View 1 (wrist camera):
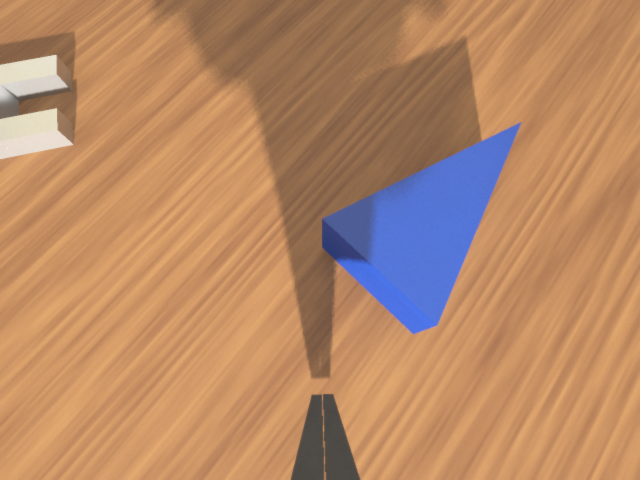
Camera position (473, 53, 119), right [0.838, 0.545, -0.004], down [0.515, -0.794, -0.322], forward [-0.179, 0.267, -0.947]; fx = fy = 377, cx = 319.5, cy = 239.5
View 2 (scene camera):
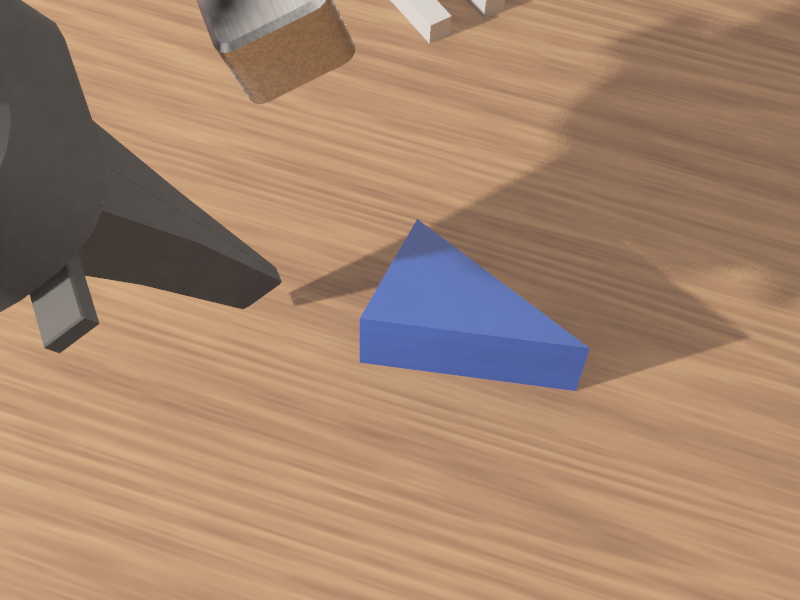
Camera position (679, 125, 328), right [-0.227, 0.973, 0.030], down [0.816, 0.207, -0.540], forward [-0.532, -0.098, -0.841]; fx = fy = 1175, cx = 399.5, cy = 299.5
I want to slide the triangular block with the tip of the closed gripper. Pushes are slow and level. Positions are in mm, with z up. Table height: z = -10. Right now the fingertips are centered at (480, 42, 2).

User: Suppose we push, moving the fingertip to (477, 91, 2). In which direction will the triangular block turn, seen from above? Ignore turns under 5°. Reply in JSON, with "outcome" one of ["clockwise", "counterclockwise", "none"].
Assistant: {"outcome": "none"}
